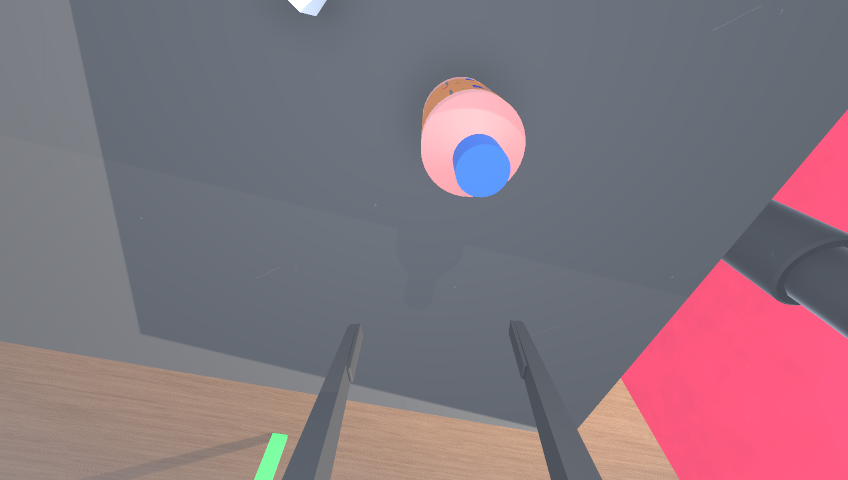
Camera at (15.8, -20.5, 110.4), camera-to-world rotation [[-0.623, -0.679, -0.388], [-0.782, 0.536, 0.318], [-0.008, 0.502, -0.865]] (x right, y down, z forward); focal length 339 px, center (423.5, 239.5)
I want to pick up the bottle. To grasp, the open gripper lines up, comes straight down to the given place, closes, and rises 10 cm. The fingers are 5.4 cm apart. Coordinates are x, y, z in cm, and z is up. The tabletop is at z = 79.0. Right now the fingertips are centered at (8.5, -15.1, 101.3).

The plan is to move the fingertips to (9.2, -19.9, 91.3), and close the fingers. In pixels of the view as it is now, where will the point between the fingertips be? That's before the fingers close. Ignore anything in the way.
(490, 155)

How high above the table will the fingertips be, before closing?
12.3 cm

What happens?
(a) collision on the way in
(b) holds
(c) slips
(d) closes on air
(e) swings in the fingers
b

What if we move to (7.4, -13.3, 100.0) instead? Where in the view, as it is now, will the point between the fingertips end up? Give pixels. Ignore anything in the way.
(416, 340)

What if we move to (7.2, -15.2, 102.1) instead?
(460, 366)

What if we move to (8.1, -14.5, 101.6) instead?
(430, 347)

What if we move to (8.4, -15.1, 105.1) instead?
(441, 432)

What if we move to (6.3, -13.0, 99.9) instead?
(427, 356)

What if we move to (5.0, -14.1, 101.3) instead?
(468, 388)

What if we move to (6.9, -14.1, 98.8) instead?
(437, 319)

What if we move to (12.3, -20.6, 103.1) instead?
(524, 180)
